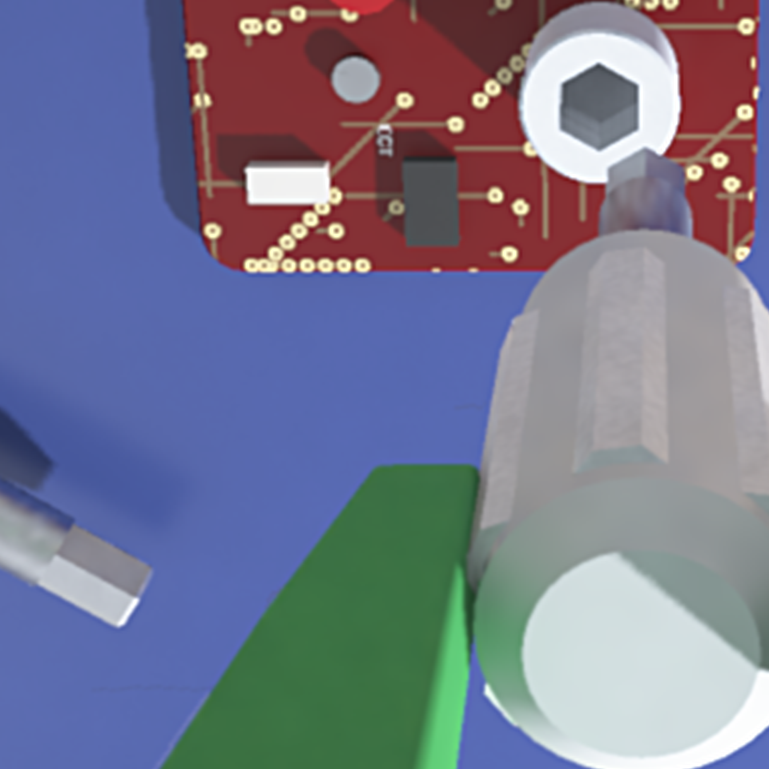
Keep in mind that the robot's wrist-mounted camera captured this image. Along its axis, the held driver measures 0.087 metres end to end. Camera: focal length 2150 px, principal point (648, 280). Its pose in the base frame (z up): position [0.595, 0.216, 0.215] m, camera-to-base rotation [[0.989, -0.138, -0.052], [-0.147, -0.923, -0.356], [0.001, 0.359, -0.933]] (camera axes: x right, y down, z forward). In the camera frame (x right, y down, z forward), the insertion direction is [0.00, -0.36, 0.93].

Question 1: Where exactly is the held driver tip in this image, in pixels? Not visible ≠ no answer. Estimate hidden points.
(645, 186)
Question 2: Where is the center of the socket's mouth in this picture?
(598, 107)
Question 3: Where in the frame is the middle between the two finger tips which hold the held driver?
(642, 517)
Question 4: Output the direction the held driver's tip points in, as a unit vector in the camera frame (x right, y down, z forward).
[0.00, -0.35, 0.94]
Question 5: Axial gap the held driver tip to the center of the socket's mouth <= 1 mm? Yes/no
no
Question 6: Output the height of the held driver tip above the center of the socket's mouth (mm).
8.9 mm
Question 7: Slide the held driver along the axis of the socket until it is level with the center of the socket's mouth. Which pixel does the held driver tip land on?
(645, 158)
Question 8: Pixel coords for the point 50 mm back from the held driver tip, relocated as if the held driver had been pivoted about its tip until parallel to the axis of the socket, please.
(645, 405)
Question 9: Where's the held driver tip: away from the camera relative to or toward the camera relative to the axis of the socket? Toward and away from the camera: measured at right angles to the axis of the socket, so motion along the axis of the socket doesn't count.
away
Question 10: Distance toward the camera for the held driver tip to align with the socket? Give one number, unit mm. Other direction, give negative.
5.0
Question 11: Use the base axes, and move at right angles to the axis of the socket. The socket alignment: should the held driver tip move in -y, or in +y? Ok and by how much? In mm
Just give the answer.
+y, 5.8 mm
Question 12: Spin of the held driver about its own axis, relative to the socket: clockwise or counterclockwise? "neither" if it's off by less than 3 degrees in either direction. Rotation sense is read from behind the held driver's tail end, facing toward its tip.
neither
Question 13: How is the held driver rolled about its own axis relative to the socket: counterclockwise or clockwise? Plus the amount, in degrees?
0 degrees
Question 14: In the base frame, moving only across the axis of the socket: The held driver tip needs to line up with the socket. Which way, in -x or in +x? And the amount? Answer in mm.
-x, 3.7 mm
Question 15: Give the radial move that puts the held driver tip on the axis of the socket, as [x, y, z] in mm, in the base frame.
[-3.7, 5.8, 0.0]
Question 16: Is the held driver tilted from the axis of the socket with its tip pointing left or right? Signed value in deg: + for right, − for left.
0
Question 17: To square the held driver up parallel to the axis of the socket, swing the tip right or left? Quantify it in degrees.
0 degrees
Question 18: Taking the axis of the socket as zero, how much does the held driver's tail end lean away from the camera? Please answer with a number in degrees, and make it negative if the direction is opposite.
-1
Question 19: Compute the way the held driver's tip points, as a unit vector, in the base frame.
[0.00, -0.01, -1.00]
